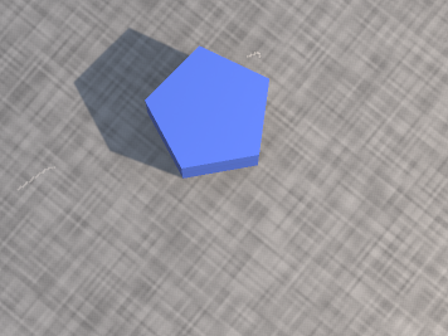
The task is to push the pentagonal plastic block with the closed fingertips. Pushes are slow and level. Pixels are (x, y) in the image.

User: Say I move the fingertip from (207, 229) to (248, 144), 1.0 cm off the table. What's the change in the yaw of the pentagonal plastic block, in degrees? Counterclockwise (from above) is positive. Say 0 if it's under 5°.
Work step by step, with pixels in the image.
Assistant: In the image, it goes mostly up.
The center of mass is at (211, 115).
The push's line passes right of the center of mass.
Pushing up, right of the center of mass, turns it counterclockwise.
Answer: 26
